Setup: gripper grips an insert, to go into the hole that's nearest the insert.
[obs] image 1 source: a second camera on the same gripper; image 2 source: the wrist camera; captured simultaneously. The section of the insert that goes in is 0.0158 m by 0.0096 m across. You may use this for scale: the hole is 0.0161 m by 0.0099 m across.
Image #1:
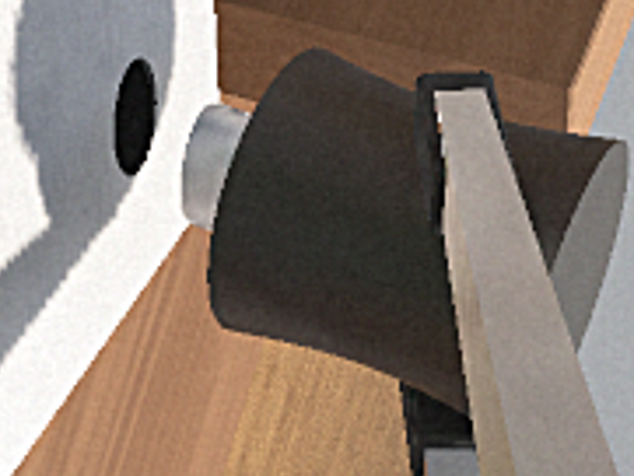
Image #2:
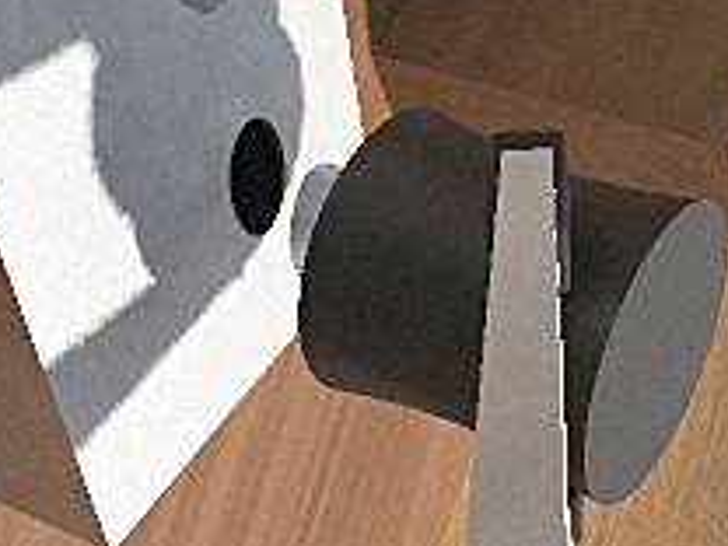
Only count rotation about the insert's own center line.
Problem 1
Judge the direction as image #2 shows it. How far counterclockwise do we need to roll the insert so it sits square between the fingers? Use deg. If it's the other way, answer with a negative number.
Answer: 16
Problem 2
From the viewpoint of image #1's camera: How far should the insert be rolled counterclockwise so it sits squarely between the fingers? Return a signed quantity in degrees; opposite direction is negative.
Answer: 16
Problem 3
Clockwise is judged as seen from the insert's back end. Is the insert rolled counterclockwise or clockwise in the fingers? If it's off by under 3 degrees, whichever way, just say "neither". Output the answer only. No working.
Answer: Clockwise
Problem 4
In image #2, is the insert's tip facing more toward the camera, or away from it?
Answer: Away
